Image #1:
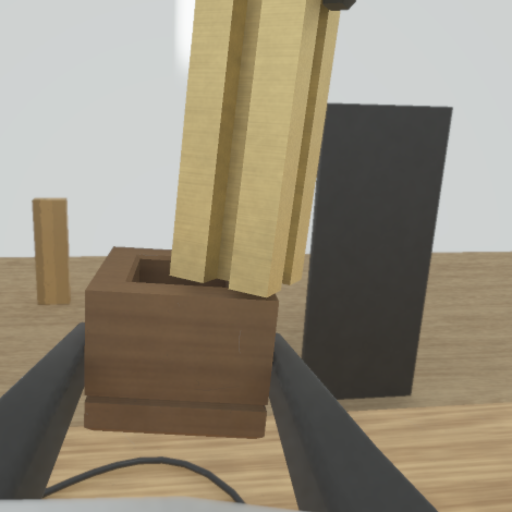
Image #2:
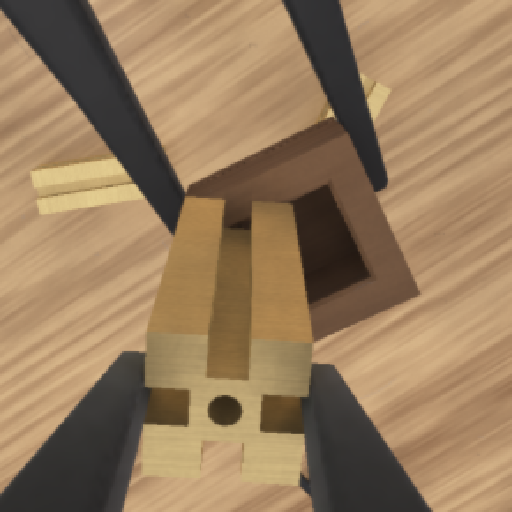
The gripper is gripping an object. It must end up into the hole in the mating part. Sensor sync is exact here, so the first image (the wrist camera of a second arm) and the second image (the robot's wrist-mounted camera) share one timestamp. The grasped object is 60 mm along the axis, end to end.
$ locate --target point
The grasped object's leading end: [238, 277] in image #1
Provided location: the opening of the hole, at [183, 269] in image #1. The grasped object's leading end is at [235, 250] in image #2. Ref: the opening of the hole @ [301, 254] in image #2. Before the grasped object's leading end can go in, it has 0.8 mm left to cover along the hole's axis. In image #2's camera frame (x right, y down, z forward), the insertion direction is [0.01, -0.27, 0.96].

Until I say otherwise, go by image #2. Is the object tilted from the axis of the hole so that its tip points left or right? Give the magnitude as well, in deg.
1° right
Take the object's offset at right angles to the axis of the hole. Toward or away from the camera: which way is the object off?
Toward the camera
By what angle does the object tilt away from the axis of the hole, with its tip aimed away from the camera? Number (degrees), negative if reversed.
-4
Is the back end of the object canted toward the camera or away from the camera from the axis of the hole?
away
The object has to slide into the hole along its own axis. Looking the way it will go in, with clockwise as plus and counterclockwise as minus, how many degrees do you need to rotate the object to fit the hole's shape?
-30°
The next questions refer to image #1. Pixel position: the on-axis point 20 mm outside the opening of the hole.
[189, 174]
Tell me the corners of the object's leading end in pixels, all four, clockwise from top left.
[169, 275], [215, 261], [301, 279], [266, 297]
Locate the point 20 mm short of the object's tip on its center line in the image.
[250, 176]
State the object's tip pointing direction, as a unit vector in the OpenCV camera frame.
[-0.10, 0.97, 0.20]
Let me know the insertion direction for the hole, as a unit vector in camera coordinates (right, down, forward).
[-0.06, 0.97, 0.25]
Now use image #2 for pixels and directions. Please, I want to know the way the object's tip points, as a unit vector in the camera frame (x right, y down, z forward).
[0.02, -0.33, 0.95]
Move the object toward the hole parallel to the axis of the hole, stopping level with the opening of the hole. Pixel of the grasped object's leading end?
[235, 249]
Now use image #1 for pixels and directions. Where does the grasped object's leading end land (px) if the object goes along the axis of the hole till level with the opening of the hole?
[237, 281]
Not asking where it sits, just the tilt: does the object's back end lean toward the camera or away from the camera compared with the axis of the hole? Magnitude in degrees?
3° away
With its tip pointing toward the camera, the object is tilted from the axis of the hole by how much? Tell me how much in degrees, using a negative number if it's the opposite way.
3
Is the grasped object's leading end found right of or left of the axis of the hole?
right
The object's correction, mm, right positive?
-11.3 mm
